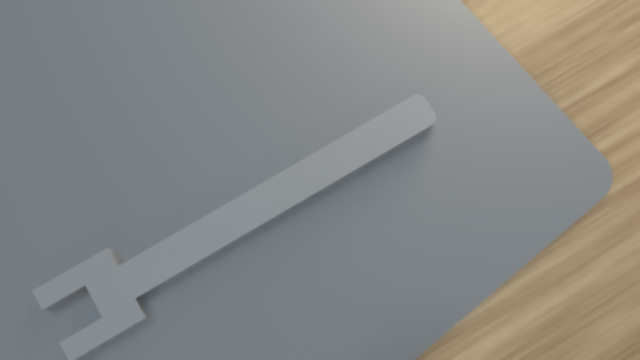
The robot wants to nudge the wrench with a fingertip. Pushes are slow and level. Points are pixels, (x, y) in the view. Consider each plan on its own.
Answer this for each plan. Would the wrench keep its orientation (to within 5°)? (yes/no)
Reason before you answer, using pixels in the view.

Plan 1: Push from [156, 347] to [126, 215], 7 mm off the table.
Center of mass: [228, 225]
Looking along the push, its line passes 53 mm left of the center of mass.
Pushing on the left turns it clockwise.
Answer: no

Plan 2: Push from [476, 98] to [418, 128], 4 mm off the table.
Center of mass: [228, 225]
Looking along the push, its line passes 1 mm right of the center of mass.
That leaves almost no lever to turn it.
Answer: yes
